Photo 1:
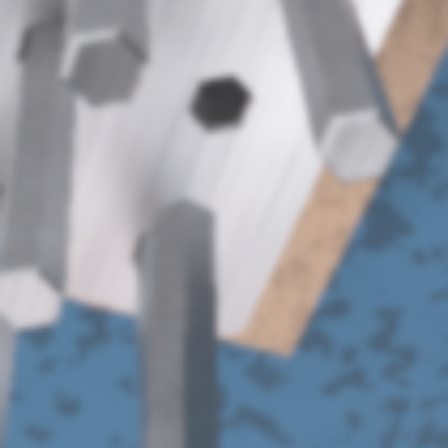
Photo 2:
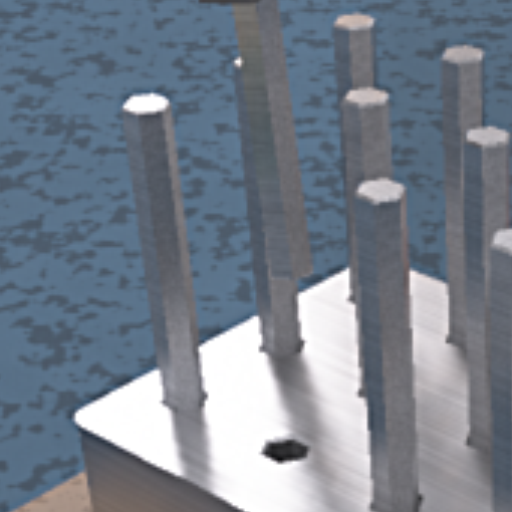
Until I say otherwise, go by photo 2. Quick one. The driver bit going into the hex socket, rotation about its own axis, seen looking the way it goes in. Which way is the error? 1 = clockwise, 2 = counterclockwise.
2
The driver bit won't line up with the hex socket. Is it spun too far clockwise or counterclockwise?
It's spun 19° too far counterclockwise.
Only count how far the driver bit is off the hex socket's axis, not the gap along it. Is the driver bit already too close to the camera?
No
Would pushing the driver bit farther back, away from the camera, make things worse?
Yes
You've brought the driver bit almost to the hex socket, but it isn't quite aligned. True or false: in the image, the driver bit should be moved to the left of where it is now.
True
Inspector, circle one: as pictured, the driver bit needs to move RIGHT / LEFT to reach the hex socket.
Left
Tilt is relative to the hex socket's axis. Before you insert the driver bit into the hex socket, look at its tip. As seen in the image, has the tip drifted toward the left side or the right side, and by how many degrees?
The right side, 3 degrees
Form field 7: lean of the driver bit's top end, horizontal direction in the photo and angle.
Left, 3°
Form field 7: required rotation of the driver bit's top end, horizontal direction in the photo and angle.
Right, 3°
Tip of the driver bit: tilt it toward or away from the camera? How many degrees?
Away, 4°
